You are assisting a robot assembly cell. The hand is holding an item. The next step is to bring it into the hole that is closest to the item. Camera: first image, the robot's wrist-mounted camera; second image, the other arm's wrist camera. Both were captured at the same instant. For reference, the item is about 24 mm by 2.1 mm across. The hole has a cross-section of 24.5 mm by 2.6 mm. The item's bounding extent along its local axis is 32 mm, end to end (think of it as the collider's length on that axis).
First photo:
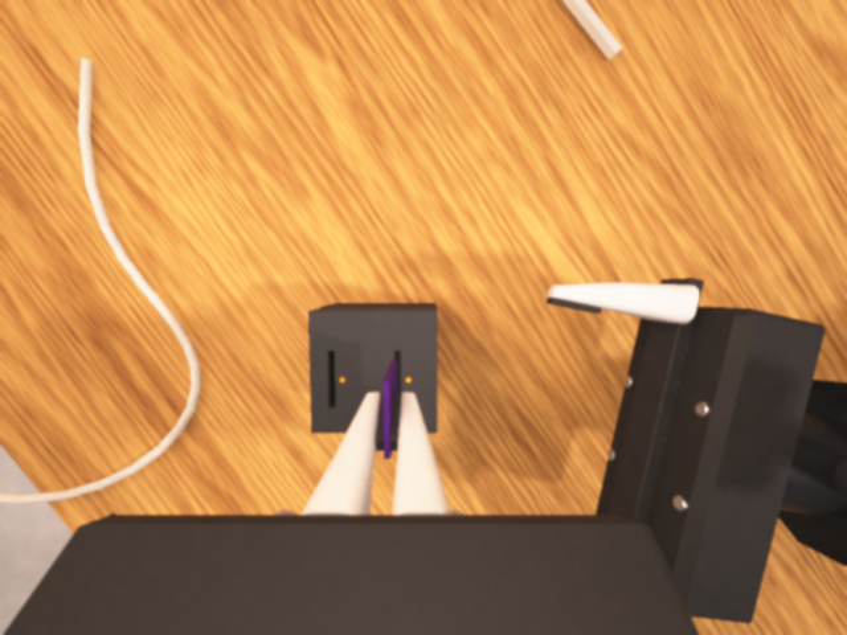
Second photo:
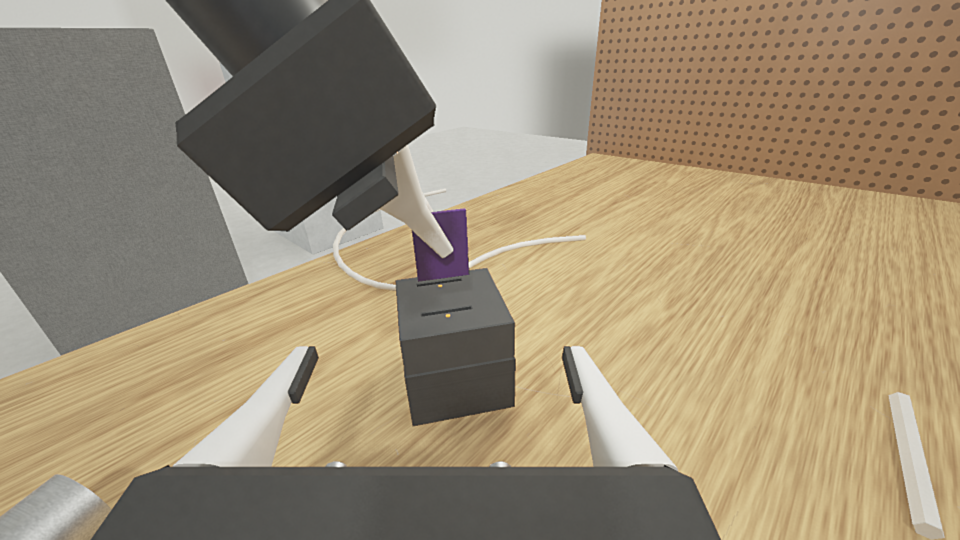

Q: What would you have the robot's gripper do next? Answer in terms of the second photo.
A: It's lined up and straight, so guide it straight in.
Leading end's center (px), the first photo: (394, 391)
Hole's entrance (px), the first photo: (397, 379)
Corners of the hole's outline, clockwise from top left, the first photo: (394, 351), (400, 351), (401, 407), (394, 407)
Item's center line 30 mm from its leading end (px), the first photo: (387, 418)
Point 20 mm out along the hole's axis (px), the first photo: (394, 392)
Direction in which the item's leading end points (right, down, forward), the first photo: [0.00, -0.09, 1.00]
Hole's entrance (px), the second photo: (446, 310)
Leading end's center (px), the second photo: (443, 277)
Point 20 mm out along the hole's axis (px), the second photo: (443, 275)
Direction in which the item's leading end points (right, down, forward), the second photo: [0.04, 0.87, 0.49]
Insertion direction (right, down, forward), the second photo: [0.04, 0.87, 0.49]
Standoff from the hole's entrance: 18.7 mm
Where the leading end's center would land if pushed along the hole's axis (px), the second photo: (446, 310)
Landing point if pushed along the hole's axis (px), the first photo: (397, 379)
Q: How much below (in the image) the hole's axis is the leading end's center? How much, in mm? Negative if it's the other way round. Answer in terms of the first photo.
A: 0.0
